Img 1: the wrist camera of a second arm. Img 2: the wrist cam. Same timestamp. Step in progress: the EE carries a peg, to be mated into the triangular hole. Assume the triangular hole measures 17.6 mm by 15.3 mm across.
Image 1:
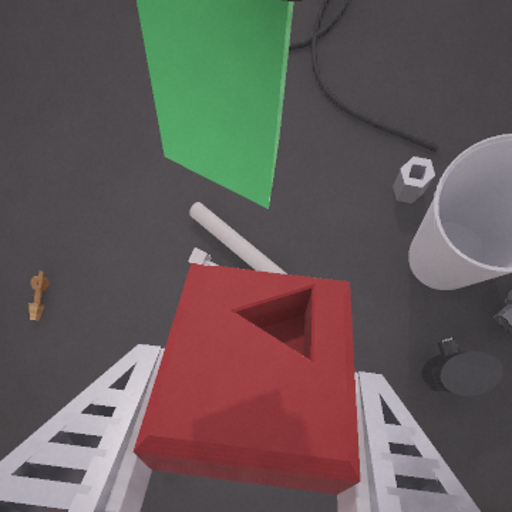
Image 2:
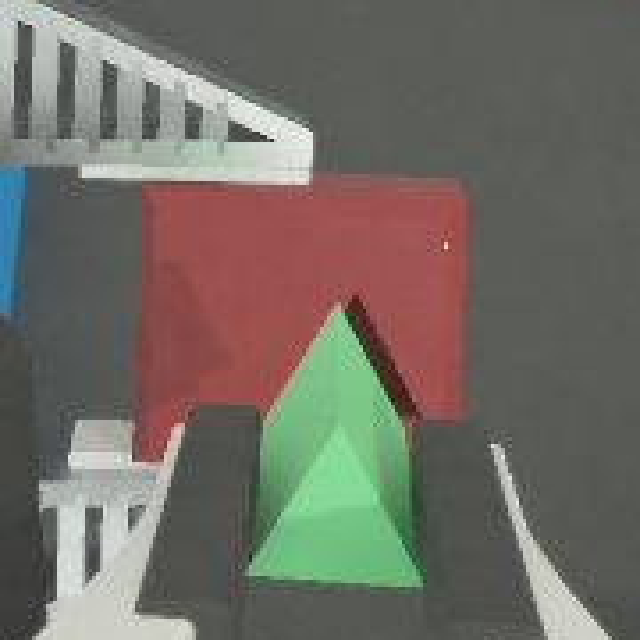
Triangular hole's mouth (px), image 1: (286, 316)
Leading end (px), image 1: (237, 165)
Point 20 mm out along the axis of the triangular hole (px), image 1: (304, 233)
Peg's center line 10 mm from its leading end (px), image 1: (238, 52)
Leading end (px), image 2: (335, 383)
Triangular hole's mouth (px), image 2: (353, 374)
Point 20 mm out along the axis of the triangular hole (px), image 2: (356, 436)
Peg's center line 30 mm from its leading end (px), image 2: (335, 511)
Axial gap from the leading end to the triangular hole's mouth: 3.0 cm
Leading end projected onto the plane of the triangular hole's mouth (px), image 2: (334, 299)
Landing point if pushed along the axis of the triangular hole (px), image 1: (236, 322)
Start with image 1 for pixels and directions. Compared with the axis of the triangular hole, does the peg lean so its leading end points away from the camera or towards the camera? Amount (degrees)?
0.0°
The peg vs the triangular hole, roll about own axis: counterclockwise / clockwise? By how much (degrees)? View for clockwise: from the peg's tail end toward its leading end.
0.0°
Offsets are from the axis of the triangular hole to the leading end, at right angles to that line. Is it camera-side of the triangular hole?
Yes.
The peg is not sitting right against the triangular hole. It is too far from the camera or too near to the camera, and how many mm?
Too near to the camera, by 3 mm.
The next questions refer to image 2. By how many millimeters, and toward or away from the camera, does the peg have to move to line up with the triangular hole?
9 mm away from the camera.
